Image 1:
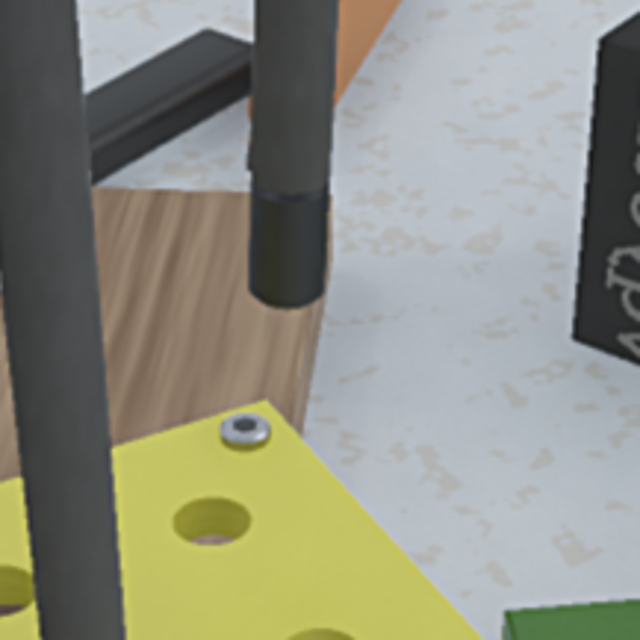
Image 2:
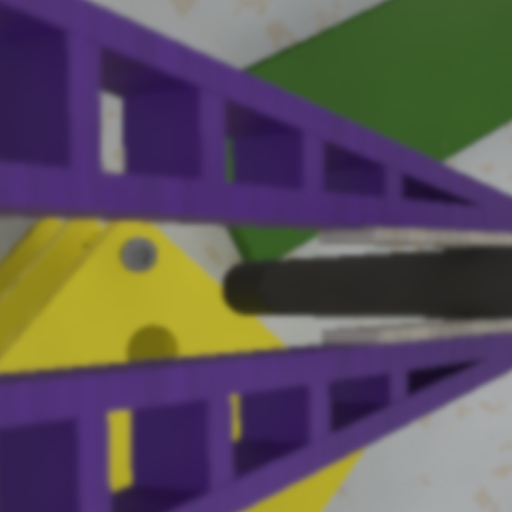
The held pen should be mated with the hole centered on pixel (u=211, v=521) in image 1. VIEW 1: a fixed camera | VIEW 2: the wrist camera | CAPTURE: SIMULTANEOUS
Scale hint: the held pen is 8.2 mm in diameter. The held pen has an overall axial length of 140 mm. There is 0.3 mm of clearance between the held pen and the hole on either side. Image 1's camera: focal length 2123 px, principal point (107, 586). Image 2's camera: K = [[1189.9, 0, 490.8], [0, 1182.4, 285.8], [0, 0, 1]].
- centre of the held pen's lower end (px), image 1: (286, 295)
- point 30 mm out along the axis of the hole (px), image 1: (201, 285)
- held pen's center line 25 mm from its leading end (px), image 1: (294, 72)
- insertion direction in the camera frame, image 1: [0.06, 0.77, 0.64]
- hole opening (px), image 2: (152, 351)
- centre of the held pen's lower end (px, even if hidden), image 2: (243, 288)
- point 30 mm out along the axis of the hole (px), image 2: (232, 365)
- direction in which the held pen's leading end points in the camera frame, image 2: [-0.63, 0.01, 0.78]
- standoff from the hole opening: 2.35 cm
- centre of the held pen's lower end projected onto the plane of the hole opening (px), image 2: (180, 284)
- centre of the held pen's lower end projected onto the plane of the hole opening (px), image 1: (288, 474)
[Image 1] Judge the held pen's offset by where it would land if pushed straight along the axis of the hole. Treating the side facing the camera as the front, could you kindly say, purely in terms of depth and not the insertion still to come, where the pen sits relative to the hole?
Behind it
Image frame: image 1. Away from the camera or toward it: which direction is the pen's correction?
Toward the camera.
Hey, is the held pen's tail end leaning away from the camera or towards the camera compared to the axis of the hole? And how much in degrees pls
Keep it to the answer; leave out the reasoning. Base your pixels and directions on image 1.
away, 1.3 degrees
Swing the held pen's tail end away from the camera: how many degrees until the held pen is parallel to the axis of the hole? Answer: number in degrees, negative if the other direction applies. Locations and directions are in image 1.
-1.3
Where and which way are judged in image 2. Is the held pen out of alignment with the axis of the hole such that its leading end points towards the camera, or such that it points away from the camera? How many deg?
towards, 1.4 degrees
